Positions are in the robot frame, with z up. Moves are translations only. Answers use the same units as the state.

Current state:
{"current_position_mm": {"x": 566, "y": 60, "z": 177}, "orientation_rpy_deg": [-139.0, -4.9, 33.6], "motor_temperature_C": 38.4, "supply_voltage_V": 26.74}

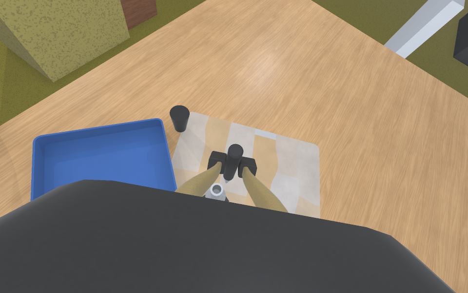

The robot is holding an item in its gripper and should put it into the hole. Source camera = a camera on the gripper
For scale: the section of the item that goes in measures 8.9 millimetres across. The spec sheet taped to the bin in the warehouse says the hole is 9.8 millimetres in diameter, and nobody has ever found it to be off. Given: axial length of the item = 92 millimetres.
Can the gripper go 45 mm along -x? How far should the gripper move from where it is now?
{"x": -45, "y": 0, "z": 0}
